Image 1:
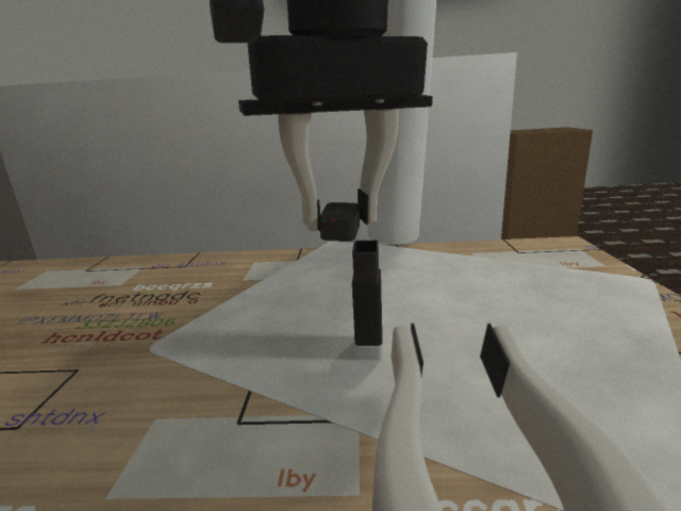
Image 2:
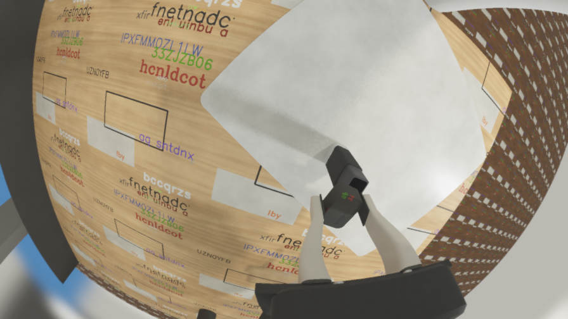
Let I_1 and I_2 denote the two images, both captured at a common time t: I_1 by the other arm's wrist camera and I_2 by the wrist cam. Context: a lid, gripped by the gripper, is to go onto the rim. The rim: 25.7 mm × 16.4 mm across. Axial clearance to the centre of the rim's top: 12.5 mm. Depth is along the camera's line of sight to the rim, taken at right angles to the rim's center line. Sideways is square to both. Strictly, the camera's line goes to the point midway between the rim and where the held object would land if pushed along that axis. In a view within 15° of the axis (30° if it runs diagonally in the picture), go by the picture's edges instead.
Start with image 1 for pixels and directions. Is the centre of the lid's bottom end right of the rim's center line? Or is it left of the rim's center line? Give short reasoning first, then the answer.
Leading end at (340, 231), rim at (365, 246)
Gap along the axis ≈ 12.5 mm
Pushed straight on, it lands at (341, 250)
Its miss has a component of 24.0 px left
Scale that way ≈ 1.56 px/mm
Offset = 24.0 / 1.56 = 15.4 mm
Answer: Left
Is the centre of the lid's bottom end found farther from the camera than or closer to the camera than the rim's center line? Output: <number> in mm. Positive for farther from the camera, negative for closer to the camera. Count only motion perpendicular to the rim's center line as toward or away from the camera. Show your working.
Image 1: leading end at (340, 231), rim at (365, 246)
Image 2: leading end at (337, 200), rim at (354, 190)
Let g be the gap along the axis, d the offset away from image 1's camera, and s the offset to the right in image 1
s ≈ -15.4 mm
In image 1 it looks 9.8 mm out along the axis: 0.94 g + 0.33 d + 0.01 s = 9.8
In image 2 it looks -14.2 mm across the axis (right is positive): 0.77 d + 0.64 s = -14.2
Solving: g = 12.6 mm, d = -5.6 mm
Answer: -5.6
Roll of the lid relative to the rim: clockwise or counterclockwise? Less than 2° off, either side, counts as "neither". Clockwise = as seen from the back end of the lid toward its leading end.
Clockwise
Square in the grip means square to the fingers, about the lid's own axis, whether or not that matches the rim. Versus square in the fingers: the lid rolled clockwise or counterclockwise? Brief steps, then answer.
Across its leading end, its midline runs from (323, 230) to (357, 232)
Square in the fingers, that would run from (324, 233) to (356, 229)
So it's rolled about 28° clockwise
Answer: Clockwise
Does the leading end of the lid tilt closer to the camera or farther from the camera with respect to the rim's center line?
Farther
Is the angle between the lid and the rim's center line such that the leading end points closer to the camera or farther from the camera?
Farther
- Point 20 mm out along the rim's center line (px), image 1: (364, 216)
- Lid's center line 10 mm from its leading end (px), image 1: (340, 216)
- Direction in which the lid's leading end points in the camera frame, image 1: [0.01, 0.90, 0.44]
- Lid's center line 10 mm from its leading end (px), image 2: (340, 209)
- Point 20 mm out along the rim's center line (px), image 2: (360, 204)
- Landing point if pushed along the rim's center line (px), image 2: (334, 191)
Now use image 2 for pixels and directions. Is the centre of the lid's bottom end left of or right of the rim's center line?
Left
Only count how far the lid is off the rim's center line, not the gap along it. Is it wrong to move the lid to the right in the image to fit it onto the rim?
No
